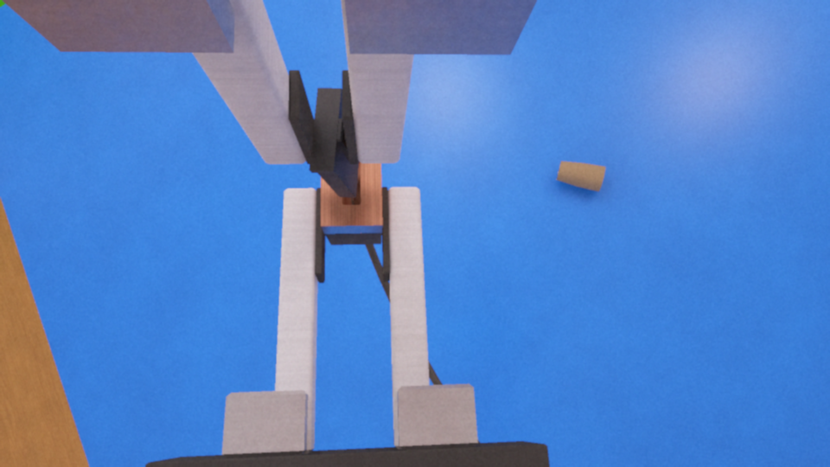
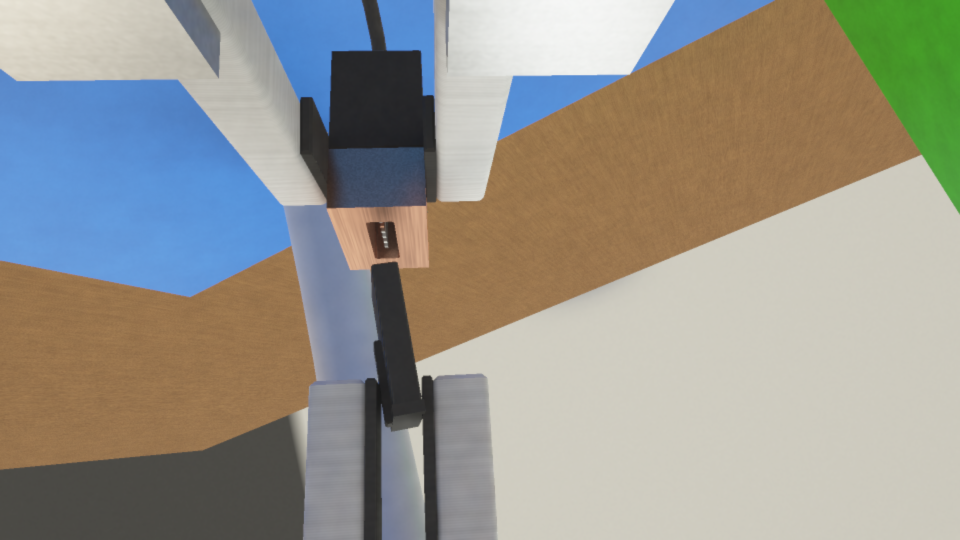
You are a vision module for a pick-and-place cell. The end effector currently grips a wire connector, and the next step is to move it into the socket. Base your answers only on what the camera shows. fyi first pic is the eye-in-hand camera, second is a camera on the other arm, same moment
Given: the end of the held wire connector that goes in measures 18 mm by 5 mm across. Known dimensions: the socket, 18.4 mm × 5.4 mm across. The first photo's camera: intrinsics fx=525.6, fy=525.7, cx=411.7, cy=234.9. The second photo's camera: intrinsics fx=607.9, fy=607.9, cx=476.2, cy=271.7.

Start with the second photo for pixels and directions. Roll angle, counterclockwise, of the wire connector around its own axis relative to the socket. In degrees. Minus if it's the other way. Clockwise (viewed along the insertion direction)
-6

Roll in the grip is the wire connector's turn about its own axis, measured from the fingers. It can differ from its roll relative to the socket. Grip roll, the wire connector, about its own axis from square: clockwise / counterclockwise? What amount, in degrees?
6 degrees clockwise

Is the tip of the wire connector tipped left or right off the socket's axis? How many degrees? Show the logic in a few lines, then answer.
Tip at (383,279)
20 mm back along its center line: (400,378)
If it were straight, that would be at (384,380)
The difference has a component of 15.9 px right
At about 5.42 px/mm, that's 15.9 / 5.42 = 2.9 mm
Its rear end leans asin(2.9 / 20) = 8° that way, so its tip points left
=> 8 degrees left
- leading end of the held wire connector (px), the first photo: (350,165)
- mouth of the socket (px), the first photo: (351,174)
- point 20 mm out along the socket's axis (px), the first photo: (347,151)
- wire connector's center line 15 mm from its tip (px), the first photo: (338,148)
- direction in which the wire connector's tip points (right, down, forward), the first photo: [0.08, 0.17, 0.98]
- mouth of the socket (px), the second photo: (384,241)
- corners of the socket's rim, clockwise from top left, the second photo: (365,222), (394,221), (400,258), (375,258)
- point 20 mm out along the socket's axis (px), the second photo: (384,337)
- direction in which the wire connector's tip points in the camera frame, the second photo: [-0.20, -0.92, 0.34]
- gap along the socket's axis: 8.3 mm
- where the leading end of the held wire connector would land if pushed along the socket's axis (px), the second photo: (383,241)
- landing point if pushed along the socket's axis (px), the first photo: (351,174)
